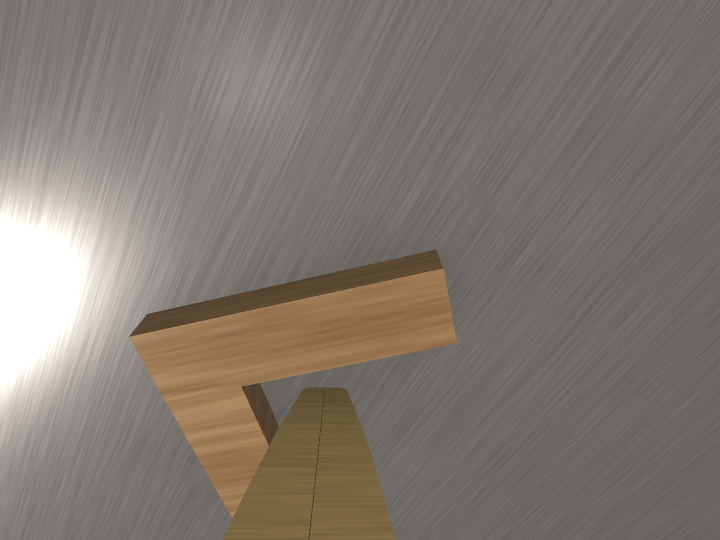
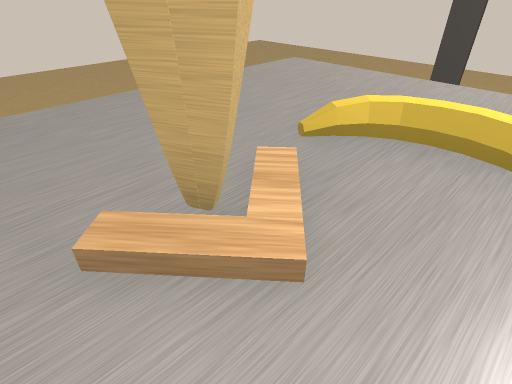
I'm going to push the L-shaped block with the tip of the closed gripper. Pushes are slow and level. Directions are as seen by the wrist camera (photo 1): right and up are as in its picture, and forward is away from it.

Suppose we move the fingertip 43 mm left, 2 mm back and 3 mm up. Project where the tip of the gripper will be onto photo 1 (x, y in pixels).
(188, 385)

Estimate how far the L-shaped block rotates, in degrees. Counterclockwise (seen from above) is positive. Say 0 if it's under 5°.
0
